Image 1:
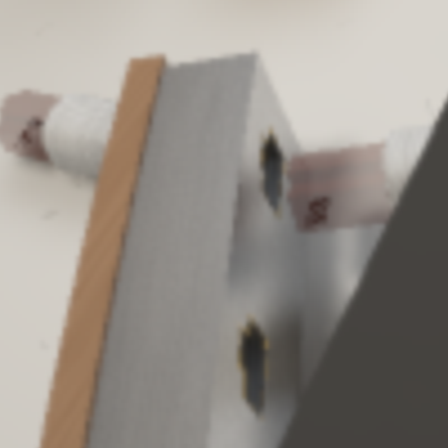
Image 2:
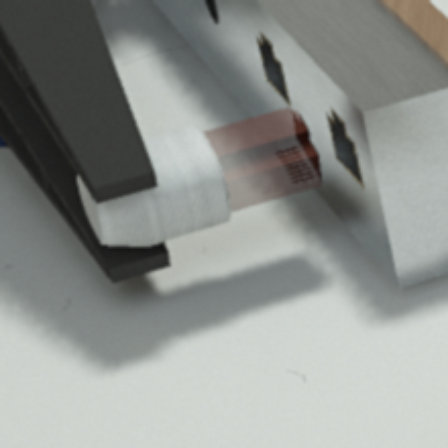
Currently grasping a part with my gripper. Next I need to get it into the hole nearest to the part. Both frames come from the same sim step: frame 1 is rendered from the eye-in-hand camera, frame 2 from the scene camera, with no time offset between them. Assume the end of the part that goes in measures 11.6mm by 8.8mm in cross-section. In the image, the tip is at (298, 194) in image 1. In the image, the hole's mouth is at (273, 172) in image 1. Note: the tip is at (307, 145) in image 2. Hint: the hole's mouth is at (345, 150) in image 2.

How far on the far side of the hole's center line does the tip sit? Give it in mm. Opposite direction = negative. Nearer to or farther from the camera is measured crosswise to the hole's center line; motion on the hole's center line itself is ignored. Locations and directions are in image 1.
-3.4
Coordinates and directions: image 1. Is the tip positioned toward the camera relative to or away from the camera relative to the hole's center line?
Toward
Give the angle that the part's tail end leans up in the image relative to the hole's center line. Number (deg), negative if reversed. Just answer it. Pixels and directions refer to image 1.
0
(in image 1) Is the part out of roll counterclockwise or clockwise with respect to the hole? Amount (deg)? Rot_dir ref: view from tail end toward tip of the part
19 degrees clockwise
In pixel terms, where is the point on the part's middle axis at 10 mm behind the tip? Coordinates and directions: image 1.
(362, 186)
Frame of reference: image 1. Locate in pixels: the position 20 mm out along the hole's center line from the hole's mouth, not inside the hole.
(398, 155)
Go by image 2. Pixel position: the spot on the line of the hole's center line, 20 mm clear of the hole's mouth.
(220, 187)
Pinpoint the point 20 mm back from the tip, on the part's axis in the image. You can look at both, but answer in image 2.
(182, 182)
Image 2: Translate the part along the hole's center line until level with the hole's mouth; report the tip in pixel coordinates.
(334, 137)
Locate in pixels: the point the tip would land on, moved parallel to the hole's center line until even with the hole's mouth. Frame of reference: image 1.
(270, 198)
